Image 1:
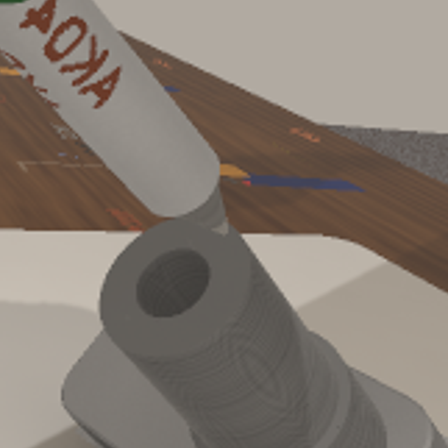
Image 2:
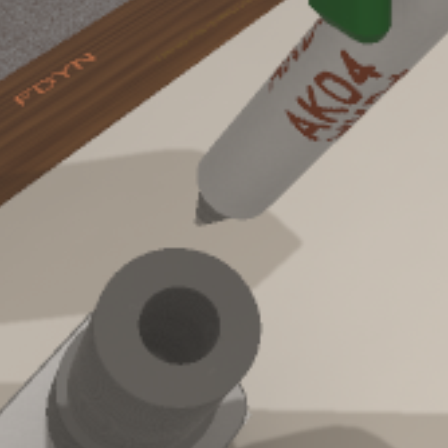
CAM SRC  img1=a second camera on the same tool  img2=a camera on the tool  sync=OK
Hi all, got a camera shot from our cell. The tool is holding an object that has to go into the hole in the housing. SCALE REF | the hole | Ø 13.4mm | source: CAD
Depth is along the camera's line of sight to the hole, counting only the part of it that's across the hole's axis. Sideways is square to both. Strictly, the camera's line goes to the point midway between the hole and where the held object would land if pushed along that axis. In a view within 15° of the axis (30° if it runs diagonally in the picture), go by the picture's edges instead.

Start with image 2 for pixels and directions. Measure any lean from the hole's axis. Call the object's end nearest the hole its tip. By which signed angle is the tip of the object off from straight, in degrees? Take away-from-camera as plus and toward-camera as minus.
-4.9°
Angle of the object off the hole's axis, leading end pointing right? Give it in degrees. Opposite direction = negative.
-6.8
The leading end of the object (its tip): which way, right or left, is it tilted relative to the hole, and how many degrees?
Left, 6.8°
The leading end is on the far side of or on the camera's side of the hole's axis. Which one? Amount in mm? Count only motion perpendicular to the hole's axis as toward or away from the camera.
far side, 13 mm
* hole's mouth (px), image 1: (172, 282)
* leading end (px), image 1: (224, 230)
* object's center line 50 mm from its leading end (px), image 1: (59, 41)
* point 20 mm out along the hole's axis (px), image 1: (114, 210)
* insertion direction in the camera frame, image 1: [0.53, 0.65, 0.54]
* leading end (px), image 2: (198, 222)
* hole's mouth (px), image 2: (180, 325)
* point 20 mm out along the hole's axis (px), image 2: (206, 284)
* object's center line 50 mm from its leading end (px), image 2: (336, 73)
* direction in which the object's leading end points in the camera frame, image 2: [-0.52, 0.44, 0.73]
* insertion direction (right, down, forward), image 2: [-0.39, 0.44, 0.81]
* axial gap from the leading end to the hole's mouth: 10 mm
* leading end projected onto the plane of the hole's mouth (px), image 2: (185, 245)
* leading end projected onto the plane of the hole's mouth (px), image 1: (253, 269)
